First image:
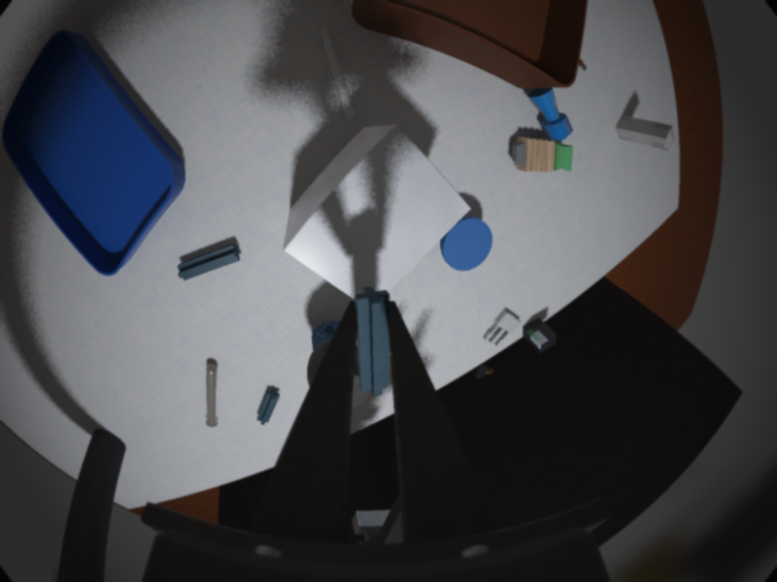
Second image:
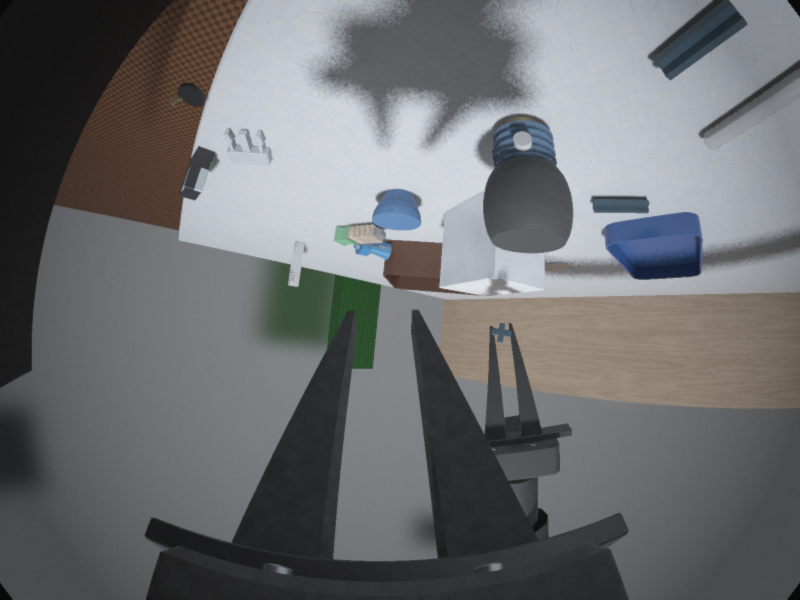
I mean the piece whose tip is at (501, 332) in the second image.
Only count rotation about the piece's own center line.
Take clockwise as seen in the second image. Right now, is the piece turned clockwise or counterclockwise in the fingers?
clockwise
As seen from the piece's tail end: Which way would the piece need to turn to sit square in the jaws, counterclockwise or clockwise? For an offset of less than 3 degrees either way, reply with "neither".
clockwise
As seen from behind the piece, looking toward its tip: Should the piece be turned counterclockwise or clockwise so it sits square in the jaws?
clockwise
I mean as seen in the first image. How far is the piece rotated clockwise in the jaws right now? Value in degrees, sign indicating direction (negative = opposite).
-17.1
